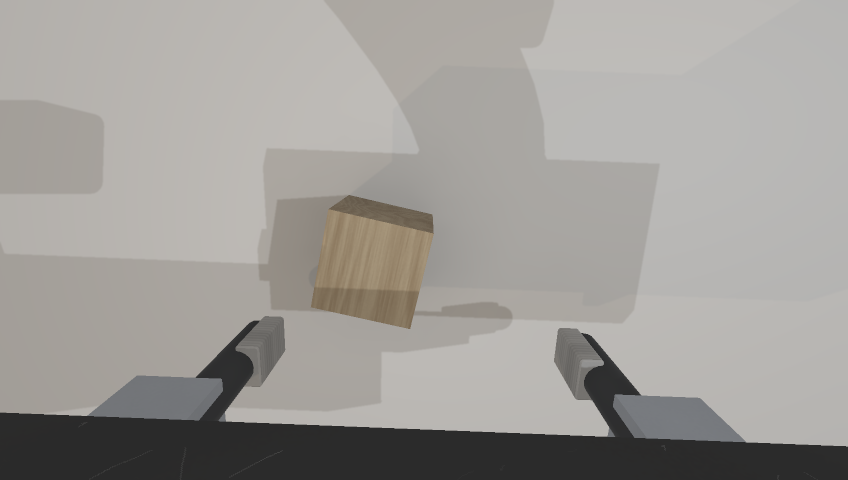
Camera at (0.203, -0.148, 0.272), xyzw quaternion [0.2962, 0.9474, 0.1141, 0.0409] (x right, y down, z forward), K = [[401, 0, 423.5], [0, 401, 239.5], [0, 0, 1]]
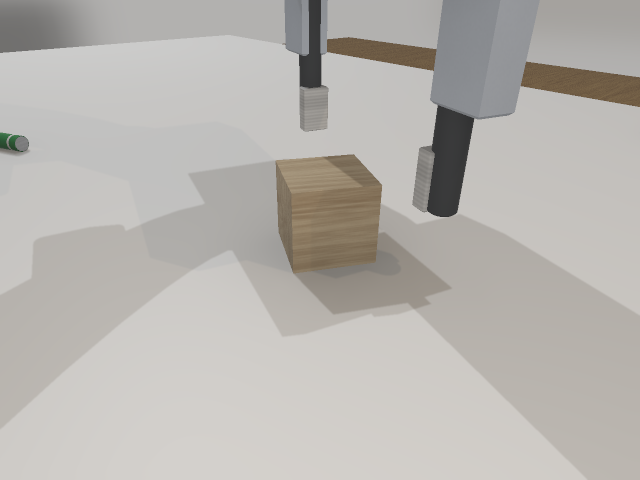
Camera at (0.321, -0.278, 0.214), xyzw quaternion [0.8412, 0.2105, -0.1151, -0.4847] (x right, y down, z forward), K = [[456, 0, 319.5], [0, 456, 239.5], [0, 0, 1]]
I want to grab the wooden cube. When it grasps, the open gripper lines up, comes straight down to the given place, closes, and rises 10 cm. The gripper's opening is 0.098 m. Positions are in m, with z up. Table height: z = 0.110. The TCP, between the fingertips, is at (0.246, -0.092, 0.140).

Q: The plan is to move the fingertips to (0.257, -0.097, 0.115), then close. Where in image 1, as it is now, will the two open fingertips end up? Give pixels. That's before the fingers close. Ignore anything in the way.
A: (276, 311) and (507, 320)

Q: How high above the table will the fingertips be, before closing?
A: 0.005 m

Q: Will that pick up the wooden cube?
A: No

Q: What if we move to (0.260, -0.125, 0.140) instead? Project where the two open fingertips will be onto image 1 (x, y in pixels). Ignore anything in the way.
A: (193, 285) and (471, 296)
